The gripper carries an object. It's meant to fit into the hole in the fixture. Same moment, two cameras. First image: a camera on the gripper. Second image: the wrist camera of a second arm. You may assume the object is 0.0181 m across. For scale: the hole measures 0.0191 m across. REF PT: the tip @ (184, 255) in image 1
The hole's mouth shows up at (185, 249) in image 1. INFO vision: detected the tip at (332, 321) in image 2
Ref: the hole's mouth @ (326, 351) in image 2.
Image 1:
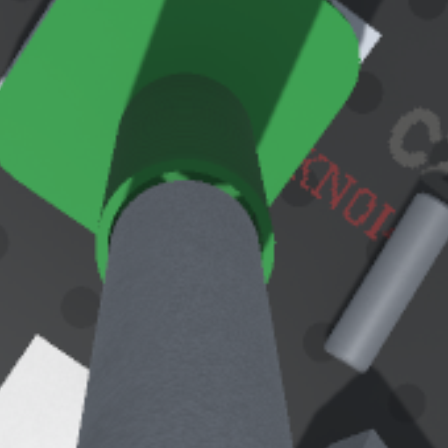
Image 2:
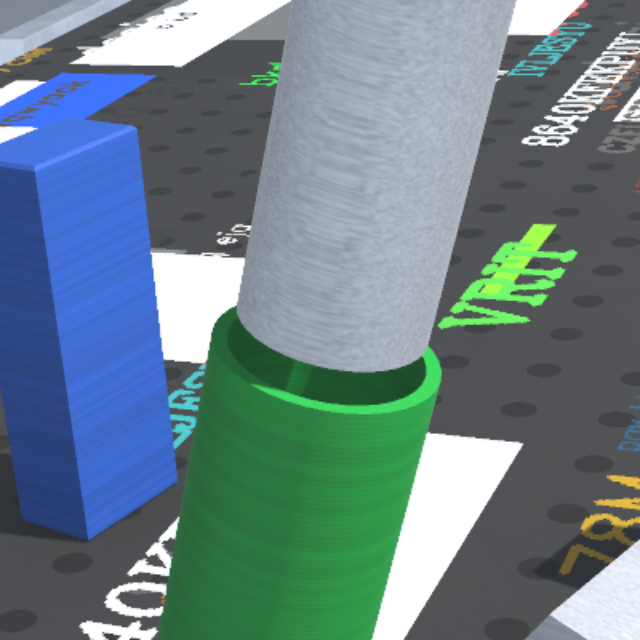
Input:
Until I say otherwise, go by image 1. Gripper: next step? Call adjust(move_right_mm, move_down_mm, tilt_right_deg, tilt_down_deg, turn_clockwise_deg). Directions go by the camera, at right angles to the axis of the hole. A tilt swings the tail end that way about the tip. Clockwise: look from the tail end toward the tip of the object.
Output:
adjust(0.1, 0.1, 0, 0, 0)
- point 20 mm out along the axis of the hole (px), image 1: (185, 295)
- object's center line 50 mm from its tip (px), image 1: (184, 395)
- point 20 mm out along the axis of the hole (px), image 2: (370, 154)
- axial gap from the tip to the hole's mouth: 3.3 mm
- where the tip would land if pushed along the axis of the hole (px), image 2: (326, 352)
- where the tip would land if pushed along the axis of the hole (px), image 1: (184, 248)
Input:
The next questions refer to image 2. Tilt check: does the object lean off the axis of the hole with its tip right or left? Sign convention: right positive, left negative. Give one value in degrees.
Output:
0
